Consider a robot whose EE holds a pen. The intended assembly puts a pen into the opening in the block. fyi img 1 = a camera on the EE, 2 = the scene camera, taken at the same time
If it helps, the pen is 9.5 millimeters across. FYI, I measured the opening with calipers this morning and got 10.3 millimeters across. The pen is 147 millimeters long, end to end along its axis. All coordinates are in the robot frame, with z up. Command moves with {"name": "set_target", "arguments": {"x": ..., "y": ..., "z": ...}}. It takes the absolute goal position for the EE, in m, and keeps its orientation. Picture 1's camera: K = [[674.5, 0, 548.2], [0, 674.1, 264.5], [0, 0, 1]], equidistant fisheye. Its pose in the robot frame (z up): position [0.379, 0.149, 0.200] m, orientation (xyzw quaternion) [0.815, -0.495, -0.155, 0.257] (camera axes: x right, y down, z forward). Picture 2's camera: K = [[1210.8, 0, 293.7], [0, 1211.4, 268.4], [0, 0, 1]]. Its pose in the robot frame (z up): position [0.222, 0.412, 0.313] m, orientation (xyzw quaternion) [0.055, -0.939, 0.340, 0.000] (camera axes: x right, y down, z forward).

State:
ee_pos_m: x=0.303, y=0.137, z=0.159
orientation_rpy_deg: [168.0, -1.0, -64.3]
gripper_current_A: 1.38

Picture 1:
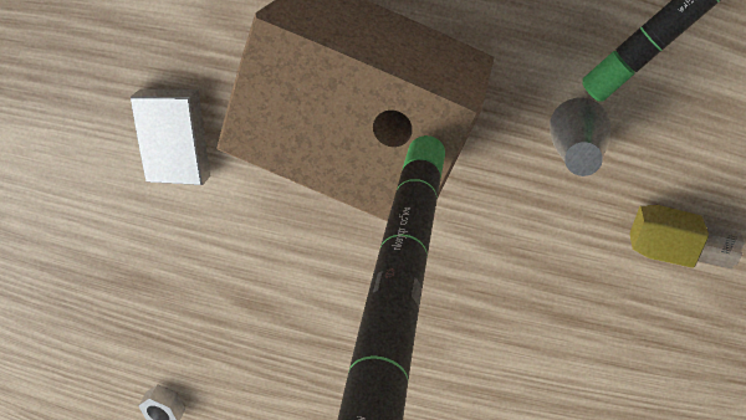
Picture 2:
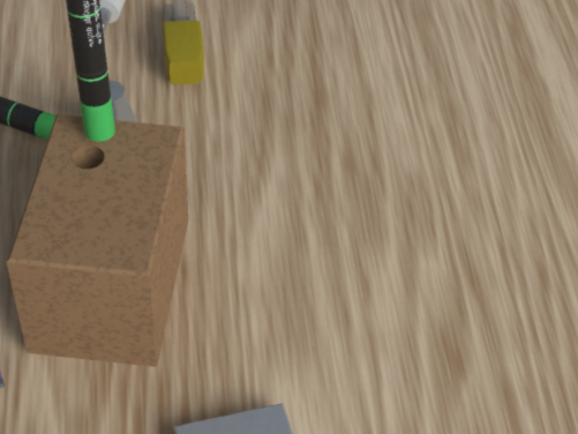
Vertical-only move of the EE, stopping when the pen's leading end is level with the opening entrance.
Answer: {"name": "set_target", "arguments": {"x": 0.303, "y": 0.137, "z": 0.159}}
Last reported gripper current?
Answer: 1.38 A
